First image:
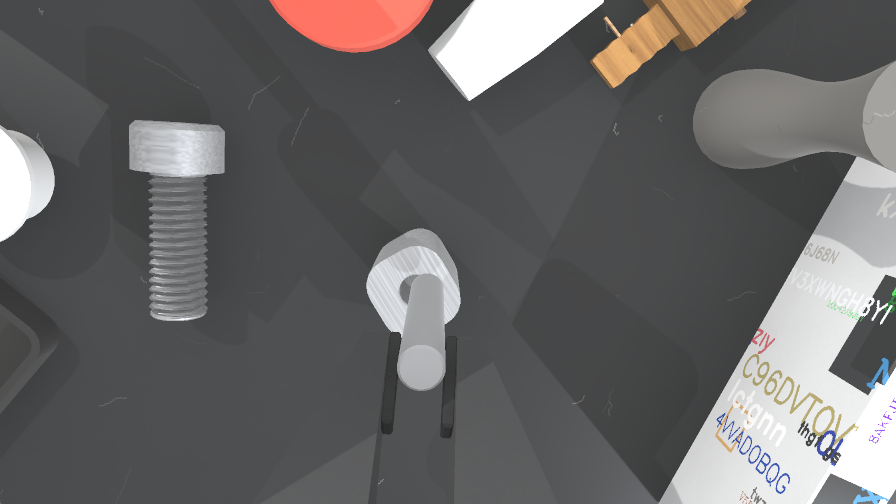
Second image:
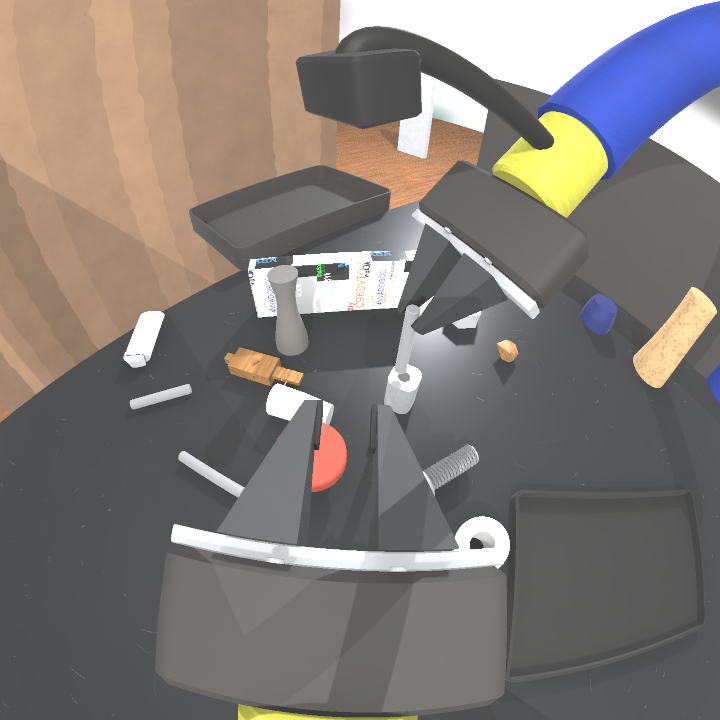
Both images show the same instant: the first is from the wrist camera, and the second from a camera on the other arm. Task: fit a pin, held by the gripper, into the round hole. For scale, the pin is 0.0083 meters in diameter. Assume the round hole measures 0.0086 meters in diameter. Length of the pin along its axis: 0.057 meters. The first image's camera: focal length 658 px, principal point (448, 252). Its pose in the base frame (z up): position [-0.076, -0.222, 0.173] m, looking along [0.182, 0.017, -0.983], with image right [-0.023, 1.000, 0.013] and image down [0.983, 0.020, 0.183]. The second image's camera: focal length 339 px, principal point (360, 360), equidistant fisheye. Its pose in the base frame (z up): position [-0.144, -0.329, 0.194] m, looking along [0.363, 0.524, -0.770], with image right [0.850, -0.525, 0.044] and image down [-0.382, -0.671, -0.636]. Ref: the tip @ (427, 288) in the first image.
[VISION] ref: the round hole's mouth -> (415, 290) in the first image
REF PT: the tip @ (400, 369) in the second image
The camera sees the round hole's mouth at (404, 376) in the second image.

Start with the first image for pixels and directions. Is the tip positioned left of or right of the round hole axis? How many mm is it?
right, 3.2 mm
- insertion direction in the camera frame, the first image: [-0.01, -0.18, 0.98]
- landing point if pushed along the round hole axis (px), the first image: (427, 283)
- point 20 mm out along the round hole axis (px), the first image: (412, 311)
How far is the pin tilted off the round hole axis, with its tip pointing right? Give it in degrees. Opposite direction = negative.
0
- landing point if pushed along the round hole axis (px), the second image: (399, 374)
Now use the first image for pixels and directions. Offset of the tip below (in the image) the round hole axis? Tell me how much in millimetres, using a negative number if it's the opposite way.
-2.0
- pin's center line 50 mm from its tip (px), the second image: (411, 317)
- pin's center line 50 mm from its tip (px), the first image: (422, 354)
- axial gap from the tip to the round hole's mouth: 5.9 mm
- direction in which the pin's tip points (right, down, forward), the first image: [-0.01, -0.18, 0.98]
